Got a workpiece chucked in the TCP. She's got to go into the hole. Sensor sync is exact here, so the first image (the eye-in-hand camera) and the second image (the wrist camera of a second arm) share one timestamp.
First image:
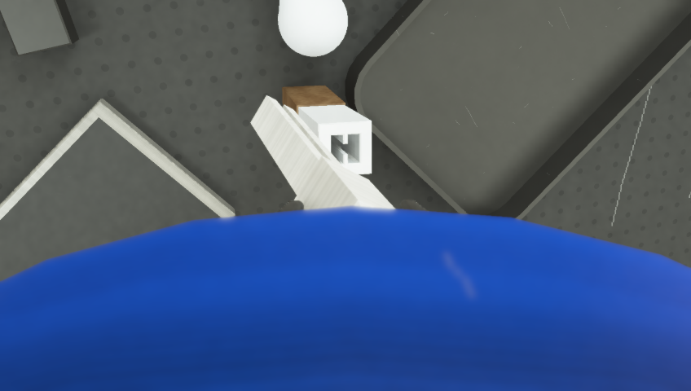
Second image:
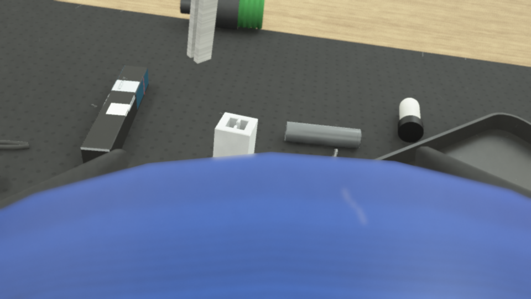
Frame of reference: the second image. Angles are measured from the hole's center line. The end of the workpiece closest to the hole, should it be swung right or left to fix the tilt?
It should be swung right.
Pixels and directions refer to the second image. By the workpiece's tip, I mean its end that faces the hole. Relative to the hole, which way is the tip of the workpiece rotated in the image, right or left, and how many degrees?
Left, 3.3 degrees
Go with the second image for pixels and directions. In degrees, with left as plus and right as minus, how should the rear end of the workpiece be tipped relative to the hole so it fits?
+3.3°
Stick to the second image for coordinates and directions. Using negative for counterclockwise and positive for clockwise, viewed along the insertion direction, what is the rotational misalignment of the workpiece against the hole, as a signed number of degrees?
+31.9°
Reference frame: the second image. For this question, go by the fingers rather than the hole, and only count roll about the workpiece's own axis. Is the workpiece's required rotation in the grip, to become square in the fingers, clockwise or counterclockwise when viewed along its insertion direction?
Counterclockwise
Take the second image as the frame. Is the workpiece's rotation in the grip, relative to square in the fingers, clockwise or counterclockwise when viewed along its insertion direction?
Clockwise
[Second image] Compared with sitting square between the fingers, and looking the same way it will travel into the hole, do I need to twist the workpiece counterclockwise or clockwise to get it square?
counterclockwise
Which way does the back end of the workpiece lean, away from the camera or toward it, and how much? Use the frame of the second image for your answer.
Toward the camera, 11.1 degrees.
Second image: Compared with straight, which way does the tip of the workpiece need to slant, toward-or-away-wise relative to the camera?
Toward the camera
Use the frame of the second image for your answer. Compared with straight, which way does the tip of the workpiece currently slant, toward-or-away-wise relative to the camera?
Away from the camera
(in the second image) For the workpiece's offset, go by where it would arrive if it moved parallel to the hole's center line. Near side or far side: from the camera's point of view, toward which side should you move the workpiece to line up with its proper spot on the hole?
Near side
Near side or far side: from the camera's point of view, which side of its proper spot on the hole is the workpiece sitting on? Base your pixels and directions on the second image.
Far side
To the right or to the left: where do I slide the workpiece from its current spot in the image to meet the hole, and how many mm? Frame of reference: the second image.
To the right, 20.8 mm
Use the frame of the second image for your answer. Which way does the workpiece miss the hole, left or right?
left
